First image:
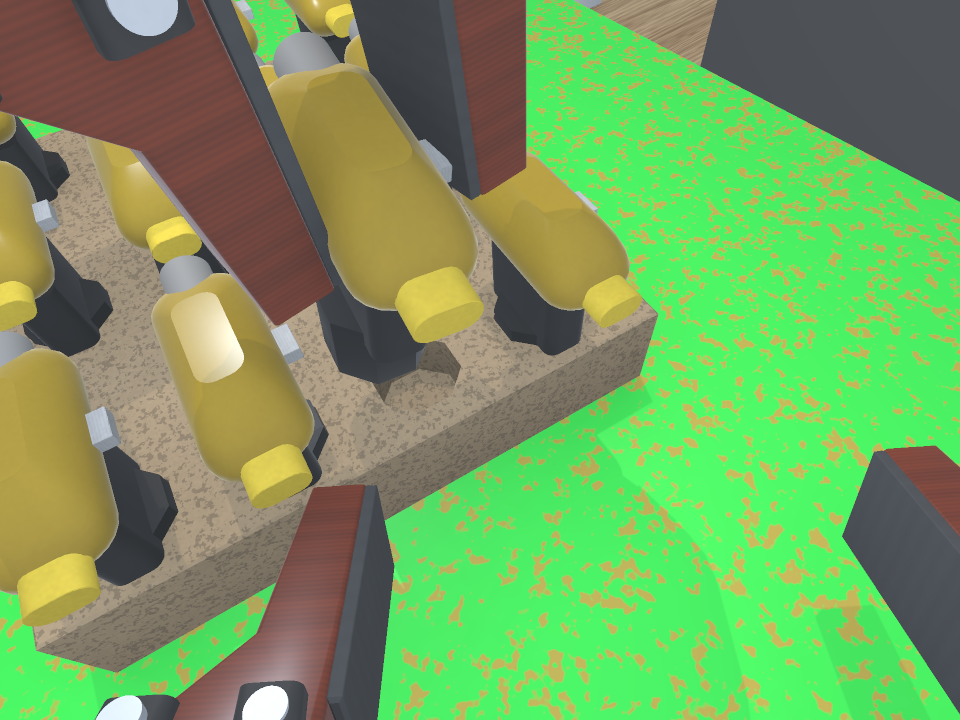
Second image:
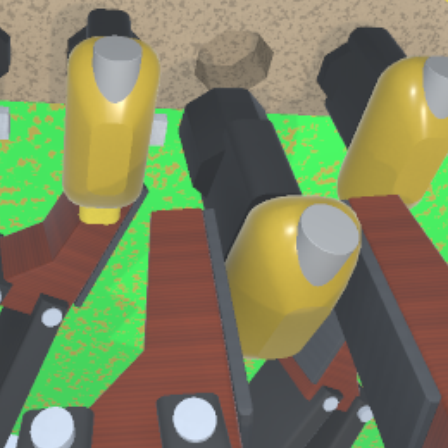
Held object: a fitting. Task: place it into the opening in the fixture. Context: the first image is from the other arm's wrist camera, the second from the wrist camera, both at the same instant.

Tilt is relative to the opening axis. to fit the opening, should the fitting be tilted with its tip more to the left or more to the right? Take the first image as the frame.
right
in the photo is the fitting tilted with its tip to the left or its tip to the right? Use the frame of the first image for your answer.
left
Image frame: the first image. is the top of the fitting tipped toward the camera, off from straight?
yes
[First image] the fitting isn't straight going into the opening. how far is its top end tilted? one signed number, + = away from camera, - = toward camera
-5°
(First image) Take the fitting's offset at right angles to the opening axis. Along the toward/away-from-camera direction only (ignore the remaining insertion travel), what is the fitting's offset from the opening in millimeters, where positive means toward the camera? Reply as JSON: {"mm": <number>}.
{"mm": 3.2}
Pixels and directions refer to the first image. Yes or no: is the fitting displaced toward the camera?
Yes
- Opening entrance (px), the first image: (415,372)
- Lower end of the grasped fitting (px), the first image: (377,342)
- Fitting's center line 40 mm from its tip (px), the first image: (361,158)
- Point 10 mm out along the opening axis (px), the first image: (408,343)
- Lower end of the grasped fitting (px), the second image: (219,116)
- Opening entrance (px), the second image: (233,63)
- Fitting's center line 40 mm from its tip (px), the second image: (281,299)
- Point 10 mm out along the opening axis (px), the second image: (242,89)
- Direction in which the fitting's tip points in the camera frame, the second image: [-0.15, -0.70, 0.70]
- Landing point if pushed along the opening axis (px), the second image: (206,69)
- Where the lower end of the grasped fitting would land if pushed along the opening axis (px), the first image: (393,392)
